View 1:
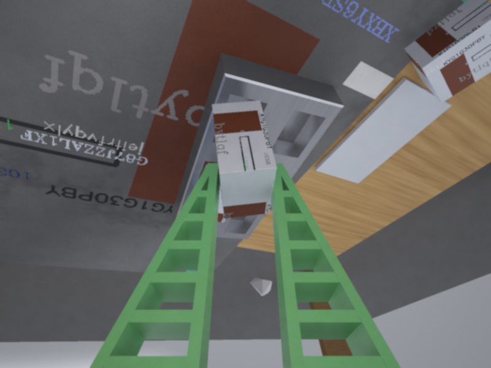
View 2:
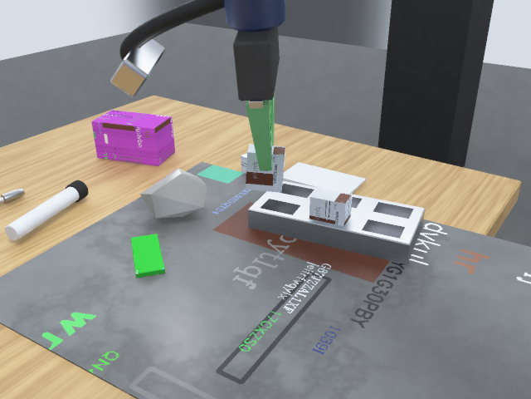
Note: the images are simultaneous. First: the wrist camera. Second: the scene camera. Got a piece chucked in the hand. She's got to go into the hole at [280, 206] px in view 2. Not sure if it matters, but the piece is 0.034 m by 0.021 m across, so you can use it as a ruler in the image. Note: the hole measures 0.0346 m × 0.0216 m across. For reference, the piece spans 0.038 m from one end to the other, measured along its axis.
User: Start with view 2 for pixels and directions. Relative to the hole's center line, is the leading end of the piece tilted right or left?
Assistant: left
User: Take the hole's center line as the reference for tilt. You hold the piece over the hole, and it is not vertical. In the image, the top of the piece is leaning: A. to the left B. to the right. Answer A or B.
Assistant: B
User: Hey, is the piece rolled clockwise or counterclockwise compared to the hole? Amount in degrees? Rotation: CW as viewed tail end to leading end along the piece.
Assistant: 20° counterclockwise
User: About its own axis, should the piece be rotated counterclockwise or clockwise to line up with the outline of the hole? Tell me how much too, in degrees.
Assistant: 20° clockwise
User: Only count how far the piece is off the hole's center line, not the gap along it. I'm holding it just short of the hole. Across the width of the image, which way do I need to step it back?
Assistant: To the right.
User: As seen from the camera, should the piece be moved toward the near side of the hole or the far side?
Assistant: far
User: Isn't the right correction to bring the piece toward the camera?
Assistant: No
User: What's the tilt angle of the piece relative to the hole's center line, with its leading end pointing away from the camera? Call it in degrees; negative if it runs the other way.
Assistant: 0
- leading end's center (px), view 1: [236, 130]
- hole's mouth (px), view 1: [238, 123]
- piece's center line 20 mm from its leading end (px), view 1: [241, 162]
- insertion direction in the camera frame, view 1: [-0.12, -0.77, 0.62]
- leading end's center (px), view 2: [264, 186]
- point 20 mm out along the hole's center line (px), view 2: [280, 188]
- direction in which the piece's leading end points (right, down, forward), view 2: [-0.06, 0.89, 0.46]
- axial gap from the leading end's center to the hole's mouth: 23.4 mm
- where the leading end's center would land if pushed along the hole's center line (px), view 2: [264, 207]
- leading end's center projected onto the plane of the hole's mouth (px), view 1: [231, 101]
